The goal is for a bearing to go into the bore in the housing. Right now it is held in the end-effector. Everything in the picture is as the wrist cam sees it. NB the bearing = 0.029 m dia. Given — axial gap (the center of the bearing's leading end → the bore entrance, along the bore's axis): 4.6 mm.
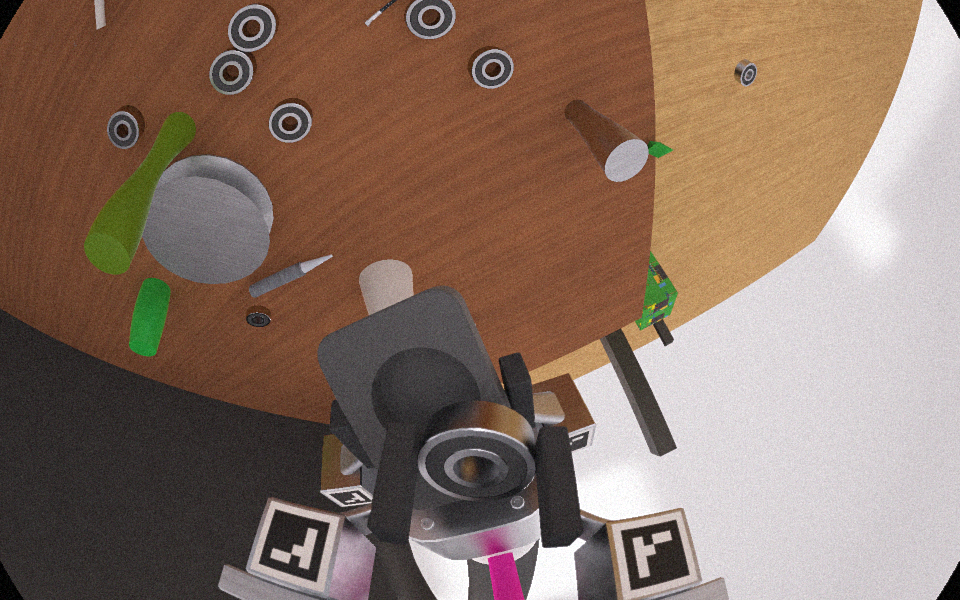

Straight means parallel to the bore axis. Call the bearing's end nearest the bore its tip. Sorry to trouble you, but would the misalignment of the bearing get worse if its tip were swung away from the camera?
No

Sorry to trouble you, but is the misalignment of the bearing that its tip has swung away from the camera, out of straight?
No

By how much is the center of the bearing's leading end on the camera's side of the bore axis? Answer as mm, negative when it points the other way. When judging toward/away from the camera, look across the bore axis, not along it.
-6.5

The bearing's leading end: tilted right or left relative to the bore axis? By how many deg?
0°

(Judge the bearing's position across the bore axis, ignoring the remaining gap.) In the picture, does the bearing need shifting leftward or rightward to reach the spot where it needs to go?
It needs shifting leftward.

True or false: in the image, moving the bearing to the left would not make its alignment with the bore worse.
True

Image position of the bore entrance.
[424, 401]

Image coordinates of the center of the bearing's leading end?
[478, 442]

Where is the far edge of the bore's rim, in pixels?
[417, 447]

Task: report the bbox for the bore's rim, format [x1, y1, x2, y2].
[371, 347, 480, 449]

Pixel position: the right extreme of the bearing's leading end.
[532, 450]

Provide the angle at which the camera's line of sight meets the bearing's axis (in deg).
47

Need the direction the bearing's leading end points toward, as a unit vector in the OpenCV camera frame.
[0.07, -0.39, 0.92]

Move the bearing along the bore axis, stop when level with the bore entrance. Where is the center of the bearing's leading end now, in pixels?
[478, 433]
